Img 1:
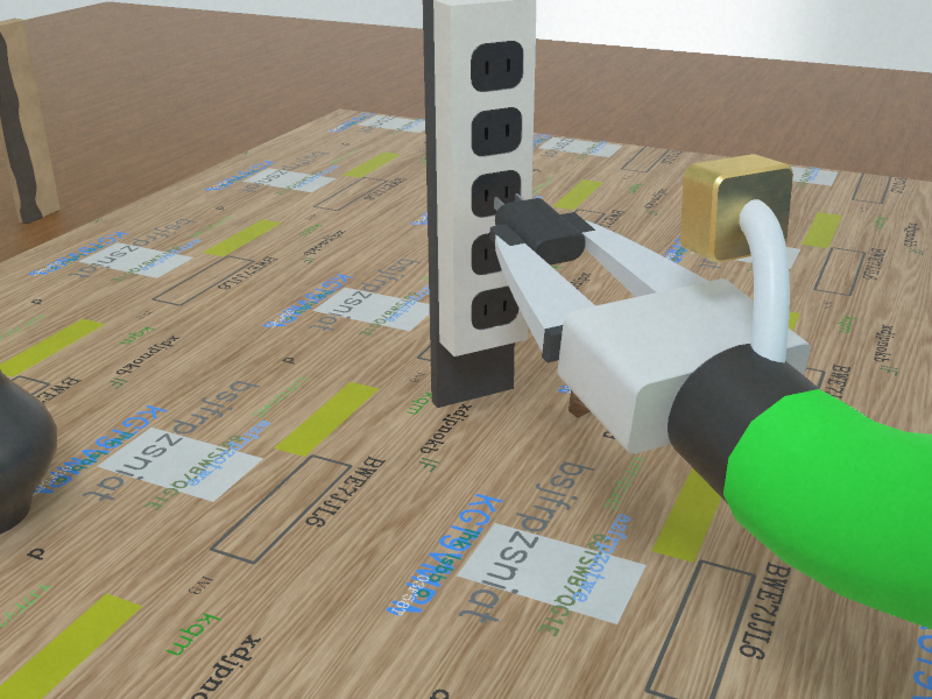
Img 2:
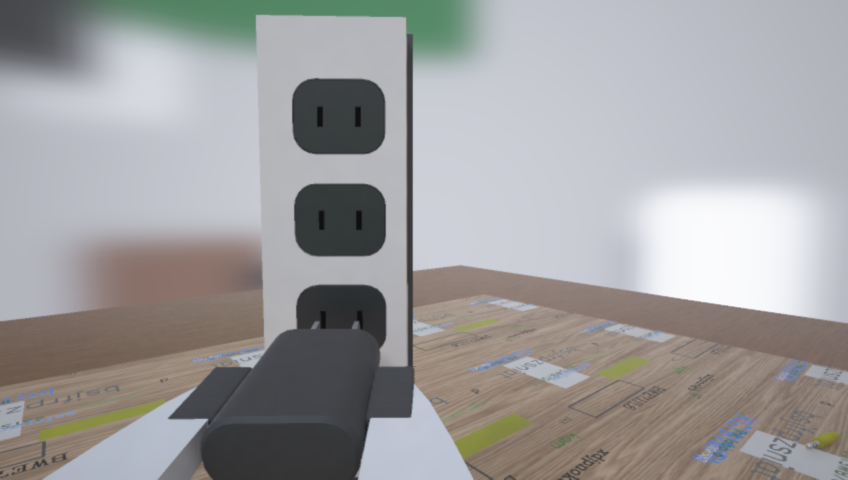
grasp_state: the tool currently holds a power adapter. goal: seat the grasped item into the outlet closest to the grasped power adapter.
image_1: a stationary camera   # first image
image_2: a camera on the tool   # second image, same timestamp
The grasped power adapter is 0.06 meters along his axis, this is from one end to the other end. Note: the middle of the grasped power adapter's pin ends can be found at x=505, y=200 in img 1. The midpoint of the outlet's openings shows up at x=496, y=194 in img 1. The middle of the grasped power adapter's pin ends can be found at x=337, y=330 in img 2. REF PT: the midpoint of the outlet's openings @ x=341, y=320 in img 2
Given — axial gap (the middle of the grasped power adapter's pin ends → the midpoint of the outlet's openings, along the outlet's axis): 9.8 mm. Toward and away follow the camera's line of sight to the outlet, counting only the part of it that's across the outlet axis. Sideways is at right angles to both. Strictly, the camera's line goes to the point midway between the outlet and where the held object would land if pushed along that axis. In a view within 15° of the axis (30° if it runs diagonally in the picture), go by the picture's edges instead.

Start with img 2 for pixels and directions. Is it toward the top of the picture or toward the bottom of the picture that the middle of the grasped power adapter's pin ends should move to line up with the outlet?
Up
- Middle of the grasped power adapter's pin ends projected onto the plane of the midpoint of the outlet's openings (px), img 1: x=497, y=195
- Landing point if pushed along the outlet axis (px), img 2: x=342, y=322
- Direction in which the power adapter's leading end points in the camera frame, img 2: [-0.02, -0.20, 0.98]
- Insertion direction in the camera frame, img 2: [-0.03, -0.07, 1.00]

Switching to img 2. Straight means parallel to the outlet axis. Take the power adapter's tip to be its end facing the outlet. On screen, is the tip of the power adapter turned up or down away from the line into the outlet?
up
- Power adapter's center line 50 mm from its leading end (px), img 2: x=295, y=424
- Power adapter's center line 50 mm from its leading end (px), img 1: x=549, y=241

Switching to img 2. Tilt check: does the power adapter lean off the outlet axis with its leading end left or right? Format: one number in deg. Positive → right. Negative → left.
+1
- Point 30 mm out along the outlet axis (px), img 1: x=522, y=210
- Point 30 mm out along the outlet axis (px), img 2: x=323, y=348

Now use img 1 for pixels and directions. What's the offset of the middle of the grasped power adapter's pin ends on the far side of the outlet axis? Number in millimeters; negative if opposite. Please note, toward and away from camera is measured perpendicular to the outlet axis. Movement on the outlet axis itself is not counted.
+1

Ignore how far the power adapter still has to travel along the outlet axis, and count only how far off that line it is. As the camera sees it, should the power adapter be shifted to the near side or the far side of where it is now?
the near side
